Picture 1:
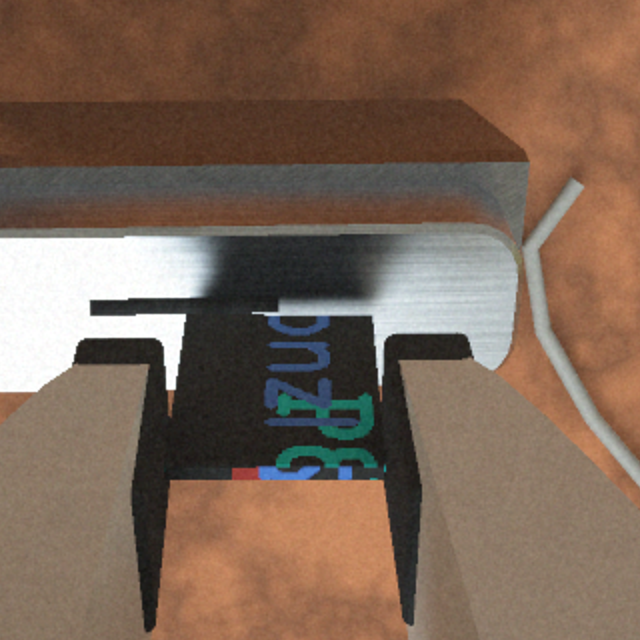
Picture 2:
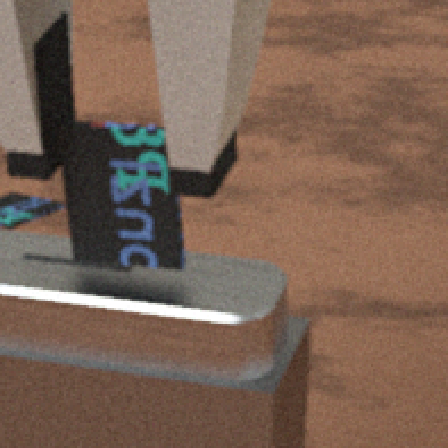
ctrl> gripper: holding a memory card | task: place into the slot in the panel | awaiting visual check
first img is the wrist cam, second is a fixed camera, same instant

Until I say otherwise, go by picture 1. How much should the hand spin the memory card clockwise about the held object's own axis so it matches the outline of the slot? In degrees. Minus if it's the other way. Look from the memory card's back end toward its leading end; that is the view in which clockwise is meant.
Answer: 0

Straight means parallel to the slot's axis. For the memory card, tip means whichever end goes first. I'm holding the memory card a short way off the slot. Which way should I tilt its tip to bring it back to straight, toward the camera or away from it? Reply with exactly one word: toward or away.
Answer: away

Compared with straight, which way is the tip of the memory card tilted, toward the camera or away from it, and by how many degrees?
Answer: Toward the camera, 2°
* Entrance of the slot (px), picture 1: [184, 306]
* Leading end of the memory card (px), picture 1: [279, 320]
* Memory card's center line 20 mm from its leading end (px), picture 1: [276, 409]
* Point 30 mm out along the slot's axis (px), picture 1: [170, 436]
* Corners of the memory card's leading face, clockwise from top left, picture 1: [185, 313], [372, 313], [372, 327], [186, 327]
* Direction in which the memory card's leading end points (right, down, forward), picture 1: [-0.03, -0.61, 0.80]
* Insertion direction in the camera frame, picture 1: [-0.06, -0.57, 0.82]
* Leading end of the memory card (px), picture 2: [129, 263]
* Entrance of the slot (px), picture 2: [76, 262]
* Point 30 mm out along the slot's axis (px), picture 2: [65, 133]
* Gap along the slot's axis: 2.2 mm
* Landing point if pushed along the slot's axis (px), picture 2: [130, 272]
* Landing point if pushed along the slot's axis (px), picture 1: [279, 312]
